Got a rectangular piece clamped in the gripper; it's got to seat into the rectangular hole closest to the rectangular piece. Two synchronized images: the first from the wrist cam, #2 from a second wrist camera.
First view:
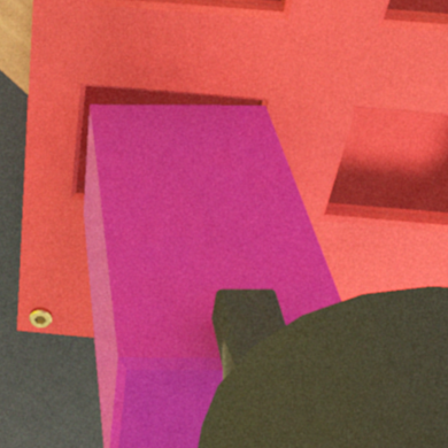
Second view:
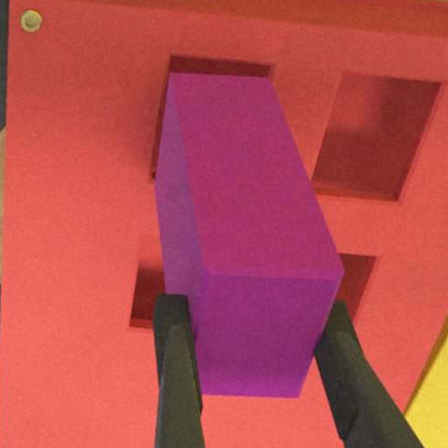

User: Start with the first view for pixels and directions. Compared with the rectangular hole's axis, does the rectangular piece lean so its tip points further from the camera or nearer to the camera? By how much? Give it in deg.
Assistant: 2 degrees further
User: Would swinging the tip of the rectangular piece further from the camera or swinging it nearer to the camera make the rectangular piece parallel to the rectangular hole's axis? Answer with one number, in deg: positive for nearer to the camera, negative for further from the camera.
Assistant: 2
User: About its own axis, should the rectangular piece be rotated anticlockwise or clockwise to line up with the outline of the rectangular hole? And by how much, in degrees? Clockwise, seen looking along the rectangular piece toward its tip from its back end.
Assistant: 2 degrees clockwise
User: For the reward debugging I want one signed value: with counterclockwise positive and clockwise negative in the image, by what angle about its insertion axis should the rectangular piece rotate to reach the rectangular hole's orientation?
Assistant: -2°
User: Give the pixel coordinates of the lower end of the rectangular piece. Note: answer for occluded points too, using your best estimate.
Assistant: [170, 158]
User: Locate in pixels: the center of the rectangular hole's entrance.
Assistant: [165, 151]
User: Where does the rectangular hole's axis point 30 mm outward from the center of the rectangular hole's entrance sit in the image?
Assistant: [166, 239]
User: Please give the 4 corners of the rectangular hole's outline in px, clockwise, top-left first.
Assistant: [85, 88], [263, 102], [238, 209], [75, 195]
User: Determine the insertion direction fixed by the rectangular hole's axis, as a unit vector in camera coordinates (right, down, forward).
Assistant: [0.10, -0.69, 0.72]
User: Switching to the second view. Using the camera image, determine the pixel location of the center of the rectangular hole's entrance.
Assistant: [208, 126]
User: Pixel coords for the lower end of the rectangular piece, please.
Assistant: [208, 133]
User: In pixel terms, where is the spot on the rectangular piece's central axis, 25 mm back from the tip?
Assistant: [220, 187]
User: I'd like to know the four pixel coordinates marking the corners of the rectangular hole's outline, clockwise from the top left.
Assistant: [170, 56], [271, 66], [243, 189], [151, 180]
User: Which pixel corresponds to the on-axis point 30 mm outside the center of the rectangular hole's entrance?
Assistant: [220, 179]
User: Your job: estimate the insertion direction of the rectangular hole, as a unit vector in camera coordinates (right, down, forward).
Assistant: [0.04, -0.58, 0.81]
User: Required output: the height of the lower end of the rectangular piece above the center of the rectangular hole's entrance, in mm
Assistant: 2.2
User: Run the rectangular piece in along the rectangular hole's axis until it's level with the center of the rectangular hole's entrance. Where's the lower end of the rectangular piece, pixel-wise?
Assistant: [207, 130]
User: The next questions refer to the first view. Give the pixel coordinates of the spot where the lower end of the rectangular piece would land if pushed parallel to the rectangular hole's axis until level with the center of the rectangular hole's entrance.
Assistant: [170, 152]
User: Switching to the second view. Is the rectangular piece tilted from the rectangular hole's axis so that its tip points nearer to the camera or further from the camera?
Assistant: Nearer
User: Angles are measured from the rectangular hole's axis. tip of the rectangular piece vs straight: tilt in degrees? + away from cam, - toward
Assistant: -6°
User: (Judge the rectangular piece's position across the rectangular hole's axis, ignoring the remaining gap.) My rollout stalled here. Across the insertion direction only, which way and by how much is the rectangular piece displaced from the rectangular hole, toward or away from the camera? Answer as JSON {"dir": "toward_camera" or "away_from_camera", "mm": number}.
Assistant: {"dir": "away_from_camera", "mm": 1.0}
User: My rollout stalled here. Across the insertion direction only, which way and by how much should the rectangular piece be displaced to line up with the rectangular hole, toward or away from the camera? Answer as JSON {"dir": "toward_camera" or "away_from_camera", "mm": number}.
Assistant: {"dir": "toward_camera", "mm": 1.0}
